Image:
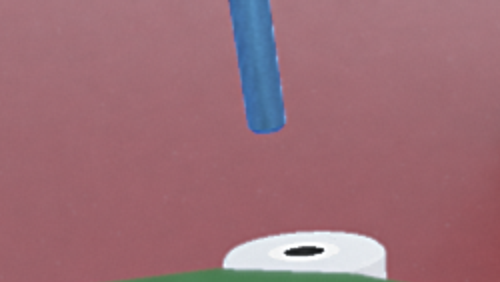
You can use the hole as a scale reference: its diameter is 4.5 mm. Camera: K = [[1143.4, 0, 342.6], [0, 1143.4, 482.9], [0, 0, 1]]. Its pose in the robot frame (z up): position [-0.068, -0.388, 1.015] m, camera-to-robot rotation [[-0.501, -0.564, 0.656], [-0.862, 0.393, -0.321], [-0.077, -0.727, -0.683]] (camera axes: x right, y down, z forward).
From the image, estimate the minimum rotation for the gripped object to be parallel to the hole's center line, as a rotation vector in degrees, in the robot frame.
[4, 1, -1]
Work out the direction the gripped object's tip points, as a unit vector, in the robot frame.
[-0.22, 0.08, -0.97]
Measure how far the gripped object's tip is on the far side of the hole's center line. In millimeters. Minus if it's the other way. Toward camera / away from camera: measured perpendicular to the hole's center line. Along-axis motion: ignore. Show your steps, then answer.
Tip at (267, 130), hole at (304, 251)
Gap along the axis ≈ 12.4 mm
Pushed straight in, it lands at (277, 250)
Its miss has a component of 3.6 px away from the camera
Scale that way ≈ 2.44 px/mm
Offset = 3.6 / 2.44 = 1.5 mm
Answer: 1.5
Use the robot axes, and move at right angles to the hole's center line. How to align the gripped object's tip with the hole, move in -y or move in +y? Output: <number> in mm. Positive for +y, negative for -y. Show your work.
Move right ≈ 2.8 mm, along [-0.44, -0.90, -0.04]
Move away from the camera ≈ -1.5 mm, along [0.87, -0.41, -0.29]
y: 2.8 × -0.9 + -1.5 × -0.41 = -1.9 mm
Answer: -1.9
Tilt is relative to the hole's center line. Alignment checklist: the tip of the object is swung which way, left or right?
right
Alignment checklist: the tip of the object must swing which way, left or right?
left
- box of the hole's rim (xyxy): [282, 246, 325, 257]
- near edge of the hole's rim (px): (304, 257)
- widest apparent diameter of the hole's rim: 43 px
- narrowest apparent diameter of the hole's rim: 11 px
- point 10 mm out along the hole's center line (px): (297, 155)
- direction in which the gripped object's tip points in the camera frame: [0.11, 0.86, 0.49]
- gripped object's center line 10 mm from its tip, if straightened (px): (259, 25)
